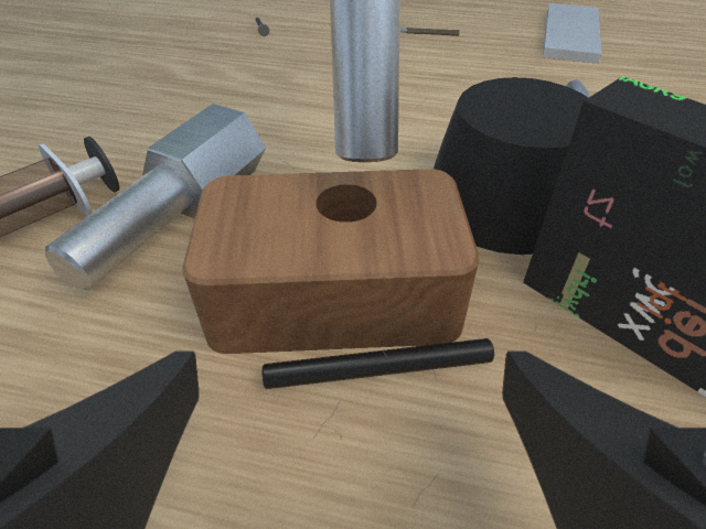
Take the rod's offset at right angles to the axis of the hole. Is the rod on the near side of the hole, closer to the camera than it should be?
No
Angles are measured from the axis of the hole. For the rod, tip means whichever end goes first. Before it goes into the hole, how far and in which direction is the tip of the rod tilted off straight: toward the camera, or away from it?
20° toward the camera
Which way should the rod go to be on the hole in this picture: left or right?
left
